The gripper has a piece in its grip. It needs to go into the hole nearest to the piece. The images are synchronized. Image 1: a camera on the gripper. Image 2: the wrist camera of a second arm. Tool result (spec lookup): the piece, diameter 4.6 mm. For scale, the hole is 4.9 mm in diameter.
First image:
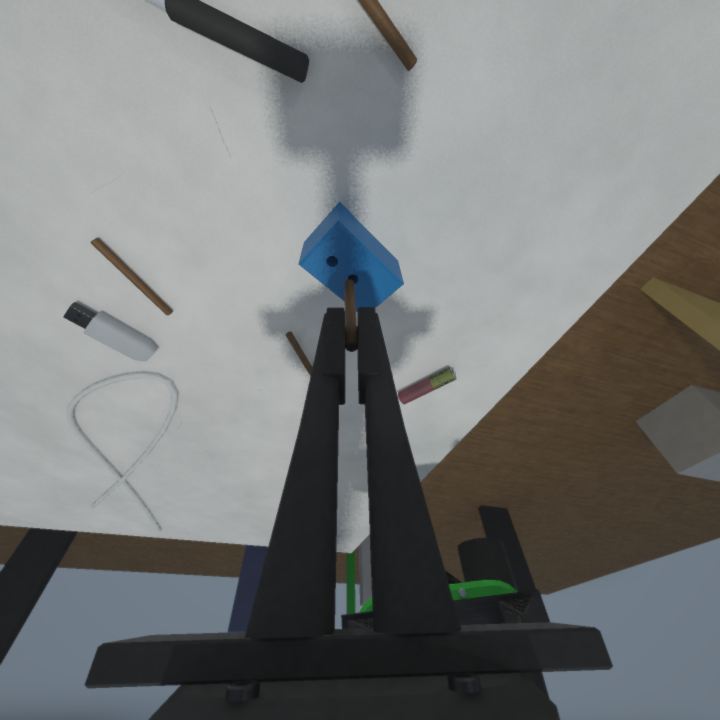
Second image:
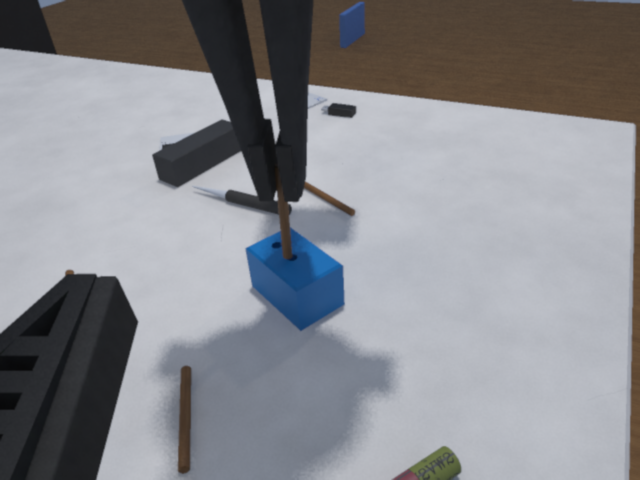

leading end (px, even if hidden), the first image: [349, 283]
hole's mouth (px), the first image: [353, 279]
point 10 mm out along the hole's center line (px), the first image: [353, 290]
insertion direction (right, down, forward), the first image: [-0.03, -0.68, 0.73]
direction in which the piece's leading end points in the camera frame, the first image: [-0.04, -0.66, 0.75]
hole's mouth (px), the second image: [292, 257]
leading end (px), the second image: [287, 257]
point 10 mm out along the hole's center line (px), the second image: [290, 240]
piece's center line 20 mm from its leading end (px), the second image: [284, 221]
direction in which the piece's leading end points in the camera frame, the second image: [0.04, 0.82, 0.57]
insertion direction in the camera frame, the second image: [0.06, 0.80, 0.60]
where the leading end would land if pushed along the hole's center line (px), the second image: [287, 258]
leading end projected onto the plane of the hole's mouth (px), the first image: [349, 282]
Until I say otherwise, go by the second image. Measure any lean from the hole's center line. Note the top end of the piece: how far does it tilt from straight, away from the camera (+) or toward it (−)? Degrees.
2°
